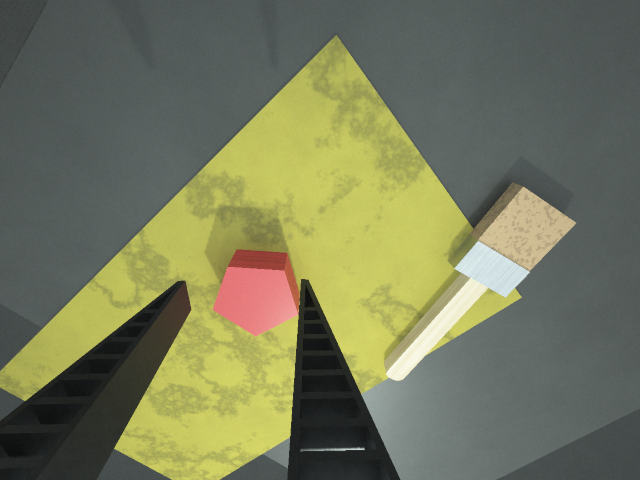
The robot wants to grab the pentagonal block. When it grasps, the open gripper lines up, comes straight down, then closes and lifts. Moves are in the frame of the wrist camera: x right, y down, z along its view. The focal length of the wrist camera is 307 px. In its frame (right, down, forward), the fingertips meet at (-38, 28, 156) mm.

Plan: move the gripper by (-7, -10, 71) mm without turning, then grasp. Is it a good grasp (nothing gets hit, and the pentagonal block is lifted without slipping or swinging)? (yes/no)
yes
